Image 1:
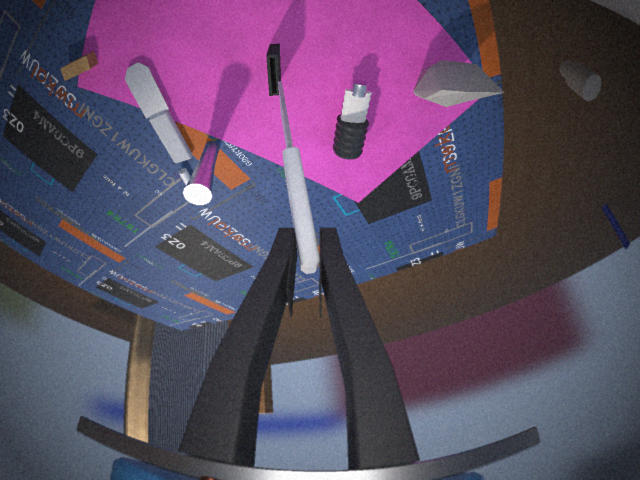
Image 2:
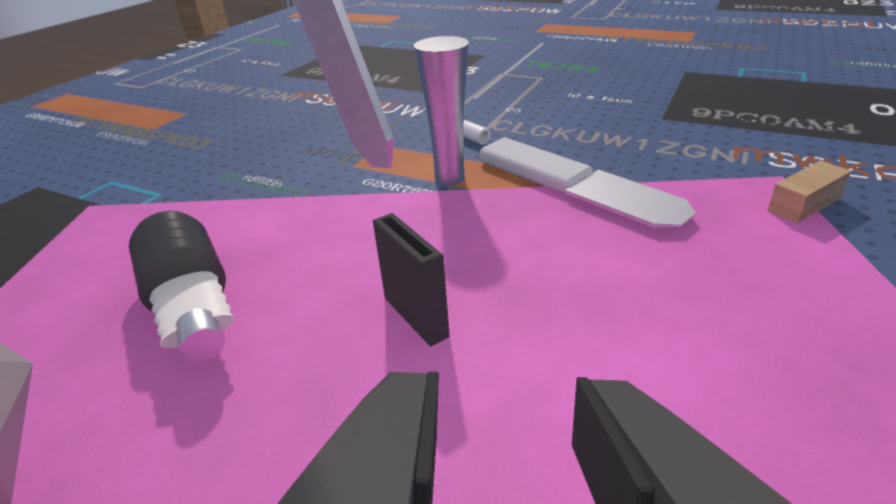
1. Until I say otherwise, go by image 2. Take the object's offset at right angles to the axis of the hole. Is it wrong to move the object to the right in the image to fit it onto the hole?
No
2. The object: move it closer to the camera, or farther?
Farther
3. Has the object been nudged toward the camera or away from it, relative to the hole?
Toward it
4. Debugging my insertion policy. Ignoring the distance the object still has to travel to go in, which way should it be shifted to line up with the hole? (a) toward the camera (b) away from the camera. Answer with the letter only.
b
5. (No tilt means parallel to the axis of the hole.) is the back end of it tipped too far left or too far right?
left
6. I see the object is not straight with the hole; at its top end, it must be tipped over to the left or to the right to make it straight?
It must be tipped to the right.
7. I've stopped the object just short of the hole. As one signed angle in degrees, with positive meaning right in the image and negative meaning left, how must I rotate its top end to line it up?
13.9°
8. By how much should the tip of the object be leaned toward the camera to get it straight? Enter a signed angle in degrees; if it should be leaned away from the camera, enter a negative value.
-14.6°
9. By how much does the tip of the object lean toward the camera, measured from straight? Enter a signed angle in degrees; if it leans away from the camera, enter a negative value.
14.6°
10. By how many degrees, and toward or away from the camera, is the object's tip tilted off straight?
14.6 degrees, toward the camera.
